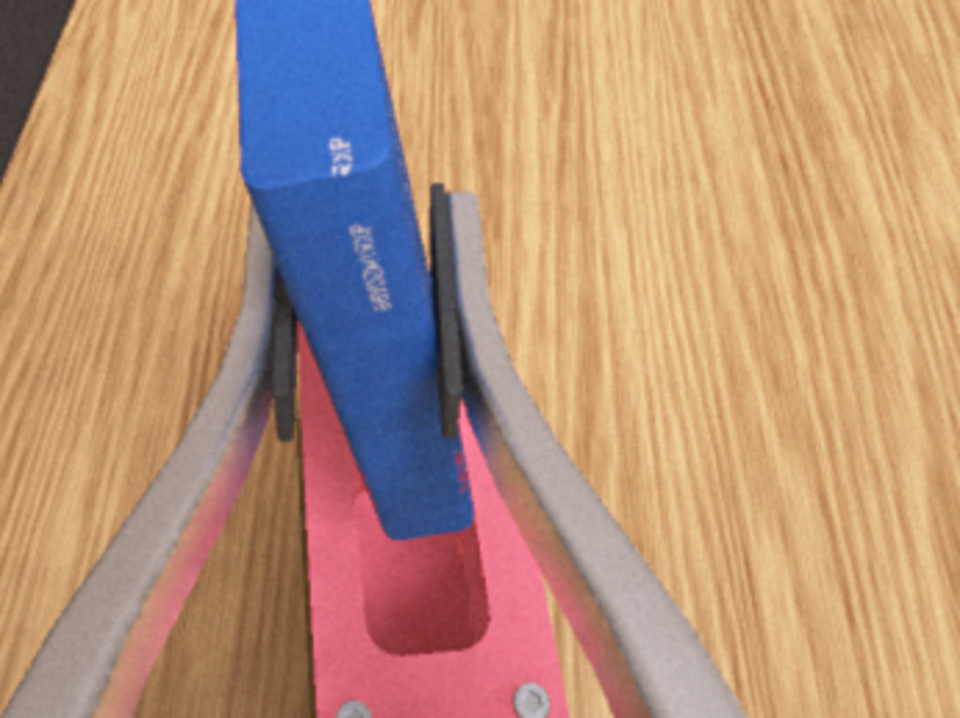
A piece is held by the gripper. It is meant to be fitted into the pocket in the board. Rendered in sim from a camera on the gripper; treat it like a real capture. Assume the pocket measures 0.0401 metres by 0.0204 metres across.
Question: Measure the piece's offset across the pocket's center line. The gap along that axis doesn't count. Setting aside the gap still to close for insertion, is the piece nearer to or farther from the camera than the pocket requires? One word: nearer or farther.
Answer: farther

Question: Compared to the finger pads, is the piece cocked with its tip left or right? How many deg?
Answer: right, 9 degrees

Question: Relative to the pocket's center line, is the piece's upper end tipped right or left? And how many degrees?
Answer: left, 9 degrees

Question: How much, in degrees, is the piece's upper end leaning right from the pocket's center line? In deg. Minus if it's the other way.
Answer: -9

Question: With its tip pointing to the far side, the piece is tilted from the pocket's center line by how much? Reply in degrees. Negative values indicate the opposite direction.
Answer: 1

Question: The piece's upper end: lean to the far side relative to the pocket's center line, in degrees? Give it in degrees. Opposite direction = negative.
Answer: -1

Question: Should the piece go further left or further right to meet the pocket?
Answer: right

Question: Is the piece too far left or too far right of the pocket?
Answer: left

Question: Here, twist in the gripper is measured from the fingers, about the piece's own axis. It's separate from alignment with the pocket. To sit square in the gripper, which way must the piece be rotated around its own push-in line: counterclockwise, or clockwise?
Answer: It must be rotated clockwise, by 6 degrees.

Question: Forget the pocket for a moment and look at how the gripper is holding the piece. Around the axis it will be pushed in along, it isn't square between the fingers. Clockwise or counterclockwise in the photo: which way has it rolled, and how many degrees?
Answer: counterclockwise, 6 degrees
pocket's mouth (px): [416, 524]
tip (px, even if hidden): [415, 429]
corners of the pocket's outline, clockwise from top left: [347, 418], [457, 408], [496, 647], [368, 659]
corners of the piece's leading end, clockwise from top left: [363, 344], [440, 330], [475, 526], [386, 541]
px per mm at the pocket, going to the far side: 6.0
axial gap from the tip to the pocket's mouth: 21.3 mm
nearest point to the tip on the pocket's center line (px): [420, 471]
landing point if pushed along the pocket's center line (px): [411, 484]
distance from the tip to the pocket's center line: 7.0 mm
